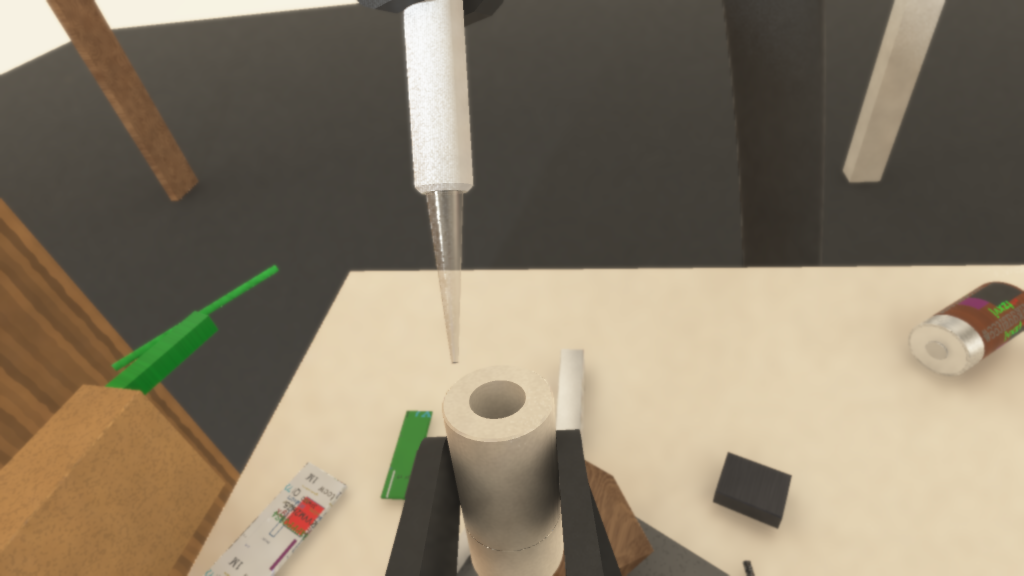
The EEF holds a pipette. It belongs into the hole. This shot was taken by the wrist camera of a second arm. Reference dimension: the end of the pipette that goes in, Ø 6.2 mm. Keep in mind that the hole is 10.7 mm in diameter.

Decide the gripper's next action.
Swing the pipette's back end 5 degrees left and 25 degrees closer to the camera, pivoting on its tip. Move the pipette 0.0065 m right and 0.0021 m farther from the camera. Then slide it straight in.
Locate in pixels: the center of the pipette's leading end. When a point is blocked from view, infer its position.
(454, 362)
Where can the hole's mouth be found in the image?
(497, 398)
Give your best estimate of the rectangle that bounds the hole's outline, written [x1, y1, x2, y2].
[469, 380, 525, 418]
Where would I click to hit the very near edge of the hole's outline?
(501, 418)
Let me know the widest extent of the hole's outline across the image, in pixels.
57
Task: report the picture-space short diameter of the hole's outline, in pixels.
38
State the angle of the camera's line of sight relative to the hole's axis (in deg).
49
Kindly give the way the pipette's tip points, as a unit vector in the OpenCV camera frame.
[0.05, 1.00, 0.07]
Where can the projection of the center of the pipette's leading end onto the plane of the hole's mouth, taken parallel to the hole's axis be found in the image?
(463, 412)
